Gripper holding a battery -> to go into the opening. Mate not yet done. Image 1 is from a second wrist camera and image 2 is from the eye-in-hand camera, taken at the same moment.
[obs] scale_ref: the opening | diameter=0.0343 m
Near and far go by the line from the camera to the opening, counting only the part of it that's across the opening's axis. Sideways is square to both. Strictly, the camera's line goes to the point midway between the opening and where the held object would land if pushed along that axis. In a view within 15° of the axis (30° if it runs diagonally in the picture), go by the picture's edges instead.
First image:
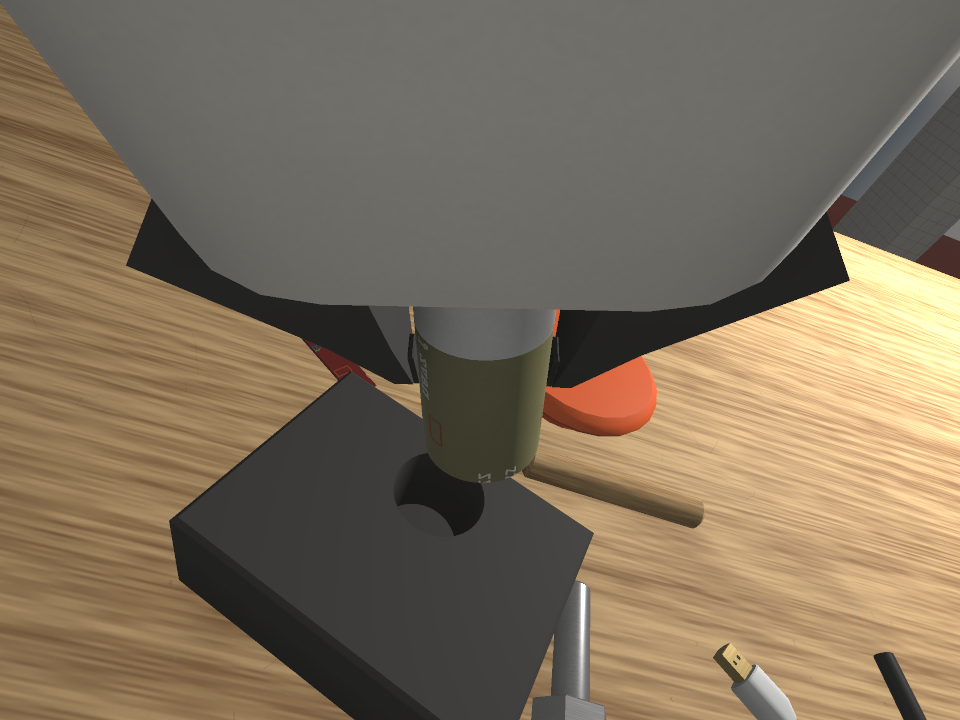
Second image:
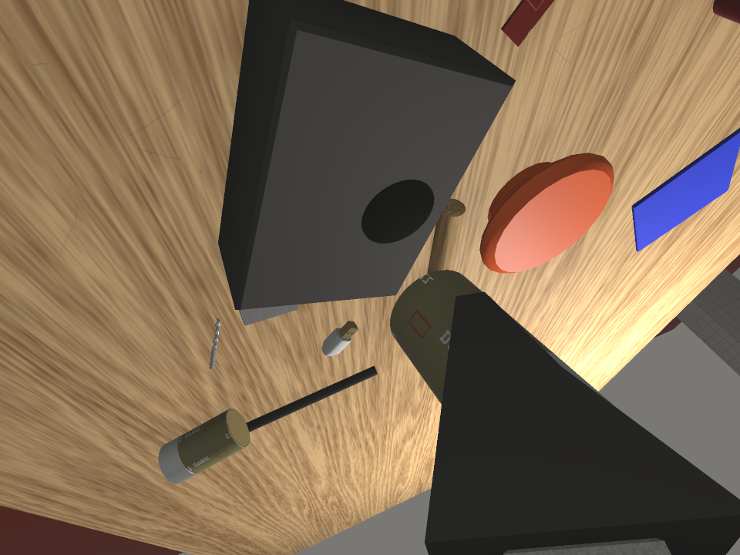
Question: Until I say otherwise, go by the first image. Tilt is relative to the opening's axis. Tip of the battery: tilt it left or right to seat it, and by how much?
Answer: Left by 17°
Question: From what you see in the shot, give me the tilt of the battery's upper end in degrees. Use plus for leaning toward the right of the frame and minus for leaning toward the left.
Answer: -17°
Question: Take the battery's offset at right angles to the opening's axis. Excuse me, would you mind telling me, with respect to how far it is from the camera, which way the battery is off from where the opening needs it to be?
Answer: Too near the camera
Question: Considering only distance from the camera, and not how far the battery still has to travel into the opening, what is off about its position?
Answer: It is too close to the camera
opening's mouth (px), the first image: (439, 492)
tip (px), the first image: (481, 436)
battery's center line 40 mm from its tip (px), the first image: (483, 326)
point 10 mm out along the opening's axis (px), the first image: (447, 477)
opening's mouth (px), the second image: (398, 213)
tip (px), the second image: (431, 310)
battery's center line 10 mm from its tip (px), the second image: (446, 326)
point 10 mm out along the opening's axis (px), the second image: (408, 228)
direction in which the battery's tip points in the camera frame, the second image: [-0.38, -0.49, 0.79]
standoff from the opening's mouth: 49 mm
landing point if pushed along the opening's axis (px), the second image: (376, 222)
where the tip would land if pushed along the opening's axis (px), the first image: (438, 517)
